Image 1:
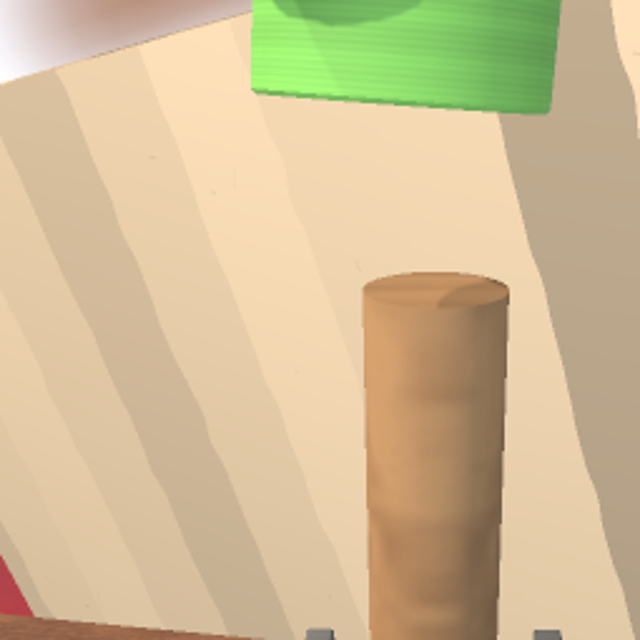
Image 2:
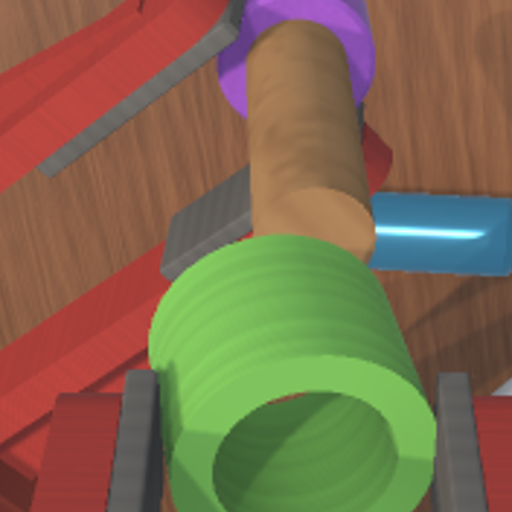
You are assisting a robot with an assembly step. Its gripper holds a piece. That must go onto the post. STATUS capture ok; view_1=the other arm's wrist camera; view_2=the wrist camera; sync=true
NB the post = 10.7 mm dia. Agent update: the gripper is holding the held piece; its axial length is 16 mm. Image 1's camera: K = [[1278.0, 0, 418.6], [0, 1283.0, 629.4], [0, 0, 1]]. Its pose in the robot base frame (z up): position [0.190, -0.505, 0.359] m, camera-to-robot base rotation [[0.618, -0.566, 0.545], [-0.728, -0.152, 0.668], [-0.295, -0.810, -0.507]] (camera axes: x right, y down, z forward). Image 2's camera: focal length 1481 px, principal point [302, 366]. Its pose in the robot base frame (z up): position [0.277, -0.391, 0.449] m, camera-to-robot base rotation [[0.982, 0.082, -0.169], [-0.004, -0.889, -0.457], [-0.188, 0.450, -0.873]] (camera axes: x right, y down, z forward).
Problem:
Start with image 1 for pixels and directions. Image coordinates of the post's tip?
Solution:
[435, 289]

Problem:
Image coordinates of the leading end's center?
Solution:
[401, 104]

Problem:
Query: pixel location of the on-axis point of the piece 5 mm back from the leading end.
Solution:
[406, 20]

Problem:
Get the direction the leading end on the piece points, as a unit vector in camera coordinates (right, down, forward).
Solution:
[-0.07, 0.92, 0.38]

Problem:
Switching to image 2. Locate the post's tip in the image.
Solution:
[314, 240]

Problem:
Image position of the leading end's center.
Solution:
[270, 337]

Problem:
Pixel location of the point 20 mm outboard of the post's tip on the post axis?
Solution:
[329, 384]

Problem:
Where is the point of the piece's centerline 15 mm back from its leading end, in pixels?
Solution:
[303, 456]

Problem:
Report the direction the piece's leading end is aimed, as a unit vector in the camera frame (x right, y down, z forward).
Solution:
[-0.18, -0.59, 0.79]

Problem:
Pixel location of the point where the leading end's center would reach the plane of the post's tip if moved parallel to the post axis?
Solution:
[265, 248]

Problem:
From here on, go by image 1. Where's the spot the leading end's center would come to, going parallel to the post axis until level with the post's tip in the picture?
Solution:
[402, 302]

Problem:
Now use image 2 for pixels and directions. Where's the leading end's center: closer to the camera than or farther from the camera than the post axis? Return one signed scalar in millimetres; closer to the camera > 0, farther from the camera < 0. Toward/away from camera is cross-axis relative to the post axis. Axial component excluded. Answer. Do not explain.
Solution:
-0.3

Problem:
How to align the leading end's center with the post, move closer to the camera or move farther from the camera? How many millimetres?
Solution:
closer, 0.3 mm

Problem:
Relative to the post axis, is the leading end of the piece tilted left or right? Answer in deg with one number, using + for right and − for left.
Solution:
-7
